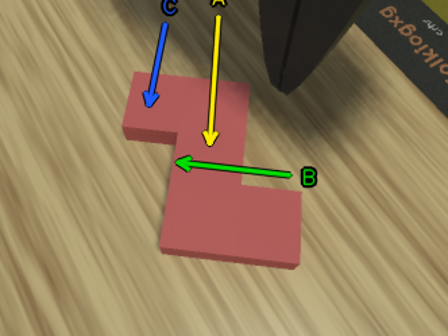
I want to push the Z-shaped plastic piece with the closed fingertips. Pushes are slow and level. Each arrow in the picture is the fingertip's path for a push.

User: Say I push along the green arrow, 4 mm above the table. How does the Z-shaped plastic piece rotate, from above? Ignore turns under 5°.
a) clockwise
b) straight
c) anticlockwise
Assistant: b
